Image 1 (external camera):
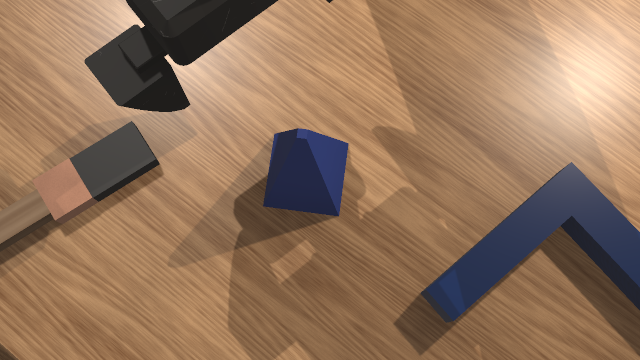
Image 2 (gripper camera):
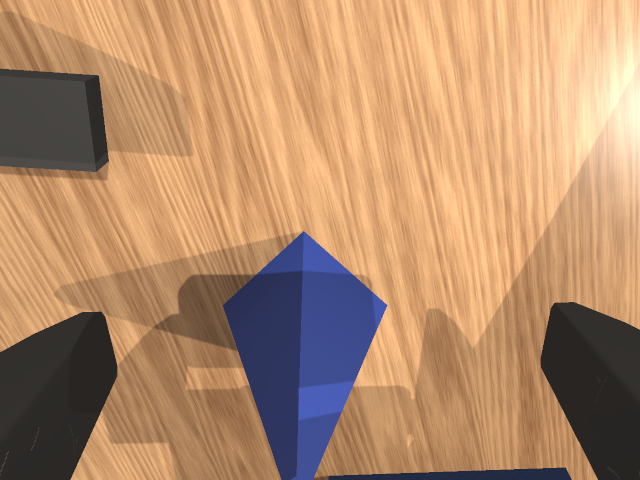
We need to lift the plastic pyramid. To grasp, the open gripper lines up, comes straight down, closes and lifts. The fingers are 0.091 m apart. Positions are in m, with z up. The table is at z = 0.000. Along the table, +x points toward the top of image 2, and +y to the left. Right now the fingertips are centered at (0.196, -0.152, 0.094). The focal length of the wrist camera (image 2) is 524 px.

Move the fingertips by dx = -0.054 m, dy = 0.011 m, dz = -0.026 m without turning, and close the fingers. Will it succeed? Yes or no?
Yes

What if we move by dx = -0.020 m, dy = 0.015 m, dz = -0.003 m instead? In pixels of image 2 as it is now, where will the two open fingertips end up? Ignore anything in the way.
(67, 404) and (459, 397)

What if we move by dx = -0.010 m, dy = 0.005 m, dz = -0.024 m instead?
(132, 315) and (483, 308)

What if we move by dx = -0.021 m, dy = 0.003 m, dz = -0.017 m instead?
(137, 367) and (490, 360)

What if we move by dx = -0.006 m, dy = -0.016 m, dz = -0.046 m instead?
(223, 260) and (534, 254)

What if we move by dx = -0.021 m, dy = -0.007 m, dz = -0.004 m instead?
(164, 403) and (554, 396)

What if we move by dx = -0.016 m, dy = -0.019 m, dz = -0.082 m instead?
(251, 238) and (502, 233)

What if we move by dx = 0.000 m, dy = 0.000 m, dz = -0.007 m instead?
(122, 322) and (533, 314)
